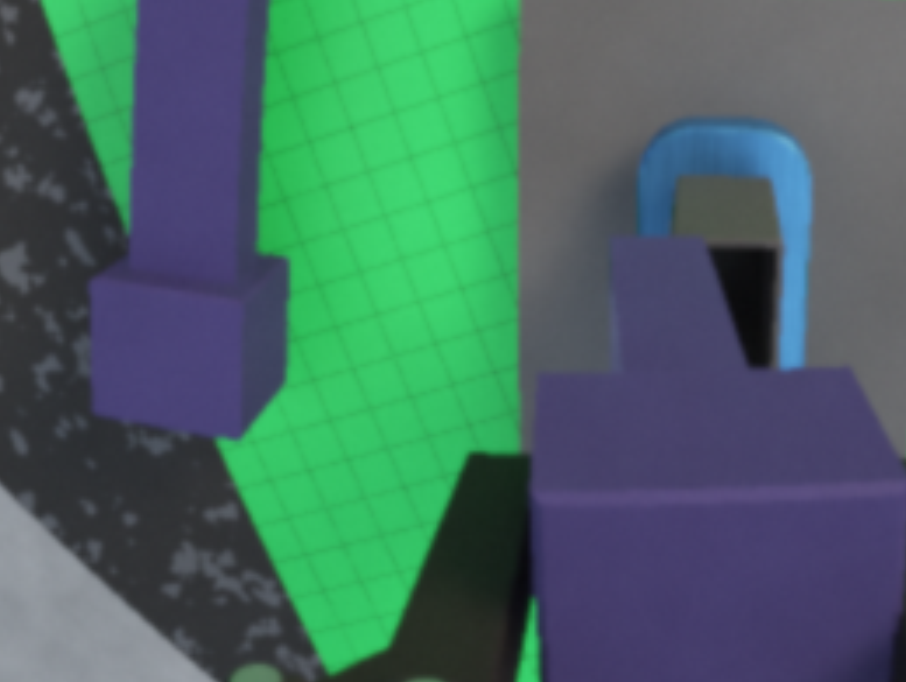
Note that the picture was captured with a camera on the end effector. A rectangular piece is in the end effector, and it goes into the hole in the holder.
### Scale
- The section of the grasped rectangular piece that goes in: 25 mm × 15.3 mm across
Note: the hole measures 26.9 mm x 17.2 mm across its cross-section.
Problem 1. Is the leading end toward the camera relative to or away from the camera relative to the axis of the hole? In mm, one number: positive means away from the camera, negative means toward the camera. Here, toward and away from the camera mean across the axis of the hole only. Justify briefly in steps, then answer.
Leading end at (655, 308), hole at (723, 321)
Gap along the axis ≈ 8.0 mm
Pushed straight in, it lands at (657, 294)
Its miss has a component of 23.6 px toward the camera
Scale that way ≈ 5.52 px/mm
Offset = 23.6 / 5.52 = 4.3 mm
Final answer: -4.3

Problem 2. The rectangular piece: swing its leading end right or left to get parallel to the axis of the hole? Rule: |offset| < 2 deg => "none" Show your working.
Leading end at (655, 308)
50 mm back along its center line: (678, 428)
If it were straight, that would be at (640, 427)
The difference has a component of 37.5 px right
At about 7.63 px/mm, that's 37.5 / 7.63 = 4.9 mm
Its rear end leans asin(4.9 / 50) = 6° that way, so its leading end points left
Final answer: right

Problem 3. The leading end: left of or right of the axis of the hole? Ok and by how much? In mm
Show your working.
Leading end at (655, 308), hole at (723, 321)
Gap along the axis ≈ 8.0 mm
Pushed straight in, it lands at (657, 294)
Its miss has a component of 67.4 px left
Scale that way ≈ 5.85 px/mm
Offset = 67.4 / 5.85 = 11.5 mm
Final answer: left, 11.5 mm
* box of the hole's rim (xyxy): [671, 244, 777, 395]
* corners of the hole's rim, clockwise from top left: (675, 244), (777, 247), (770, 395), (671, 392)
